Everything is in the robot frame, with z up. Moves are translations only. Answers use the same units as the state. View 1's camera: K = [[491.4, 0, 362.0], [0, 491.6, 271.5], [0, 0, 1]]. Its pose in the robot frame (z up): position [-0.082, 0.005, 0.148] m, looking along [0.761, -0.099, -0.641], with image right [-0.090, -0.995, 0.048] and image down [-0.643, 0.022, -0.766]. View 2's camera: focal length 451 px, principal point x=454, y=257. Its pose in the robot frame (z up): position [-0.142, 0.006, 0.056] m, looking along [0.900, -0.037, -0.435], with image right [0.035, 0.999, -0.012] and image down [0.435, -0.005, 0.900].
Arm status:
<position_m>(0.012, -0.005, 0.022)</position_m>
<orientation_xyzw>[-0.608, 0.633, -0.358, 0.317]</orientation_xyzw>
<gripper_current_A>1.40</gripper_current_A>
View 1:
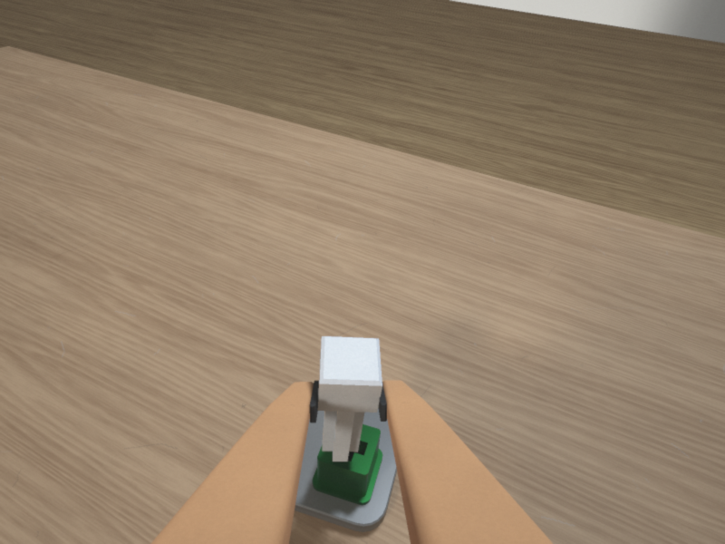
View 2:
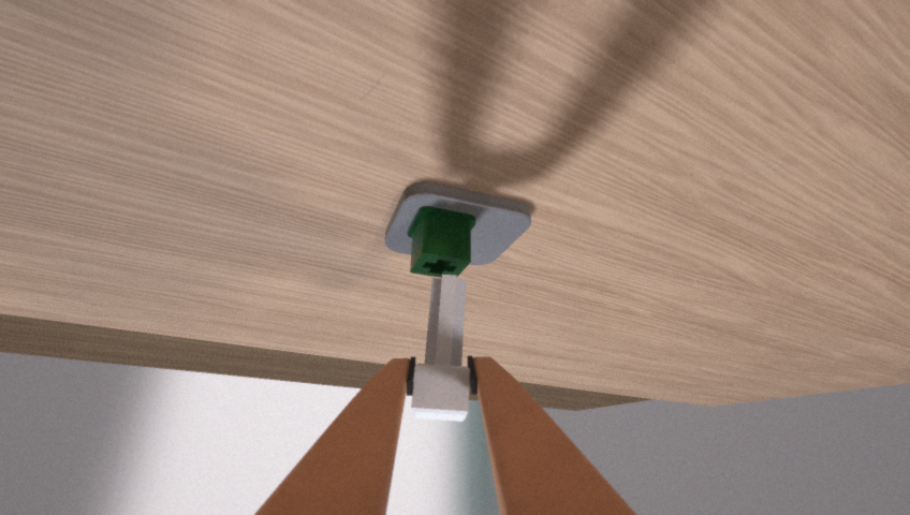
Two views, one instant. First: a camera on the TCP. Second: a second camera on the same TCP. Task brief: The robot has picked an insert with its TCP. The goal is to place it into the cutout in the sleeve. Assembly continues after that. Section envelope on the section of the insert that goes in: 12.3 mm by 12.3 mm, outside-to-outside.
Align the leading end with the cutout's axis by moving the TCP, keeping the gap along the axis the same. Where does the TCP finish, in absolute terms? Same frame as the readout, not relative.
(0.017, -0.009, 0.022)
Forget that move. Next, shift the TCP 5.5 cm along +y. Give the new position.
(0.012, 0.050, 0.022)
